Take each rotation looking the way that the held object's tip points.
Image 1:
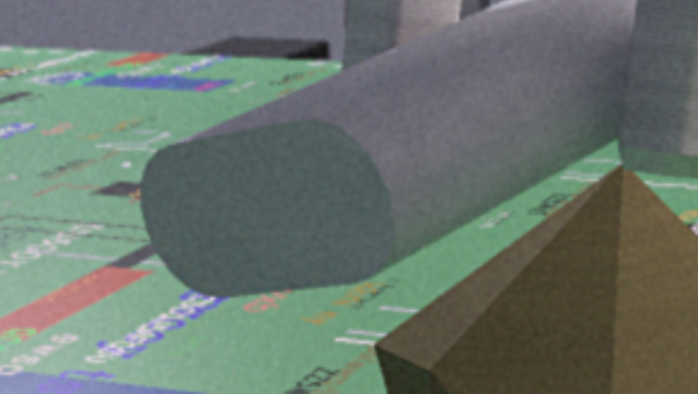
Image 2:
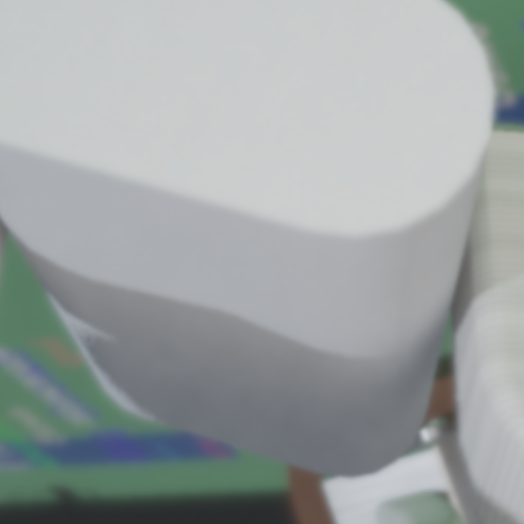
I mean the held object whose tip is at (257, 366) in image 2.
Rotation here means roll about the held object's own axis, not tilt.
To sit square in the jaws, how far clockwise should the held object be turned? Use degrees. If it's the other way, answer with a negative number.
-14

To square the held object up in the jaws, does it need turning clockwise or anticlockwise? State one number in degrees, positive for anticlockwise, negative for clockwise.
14
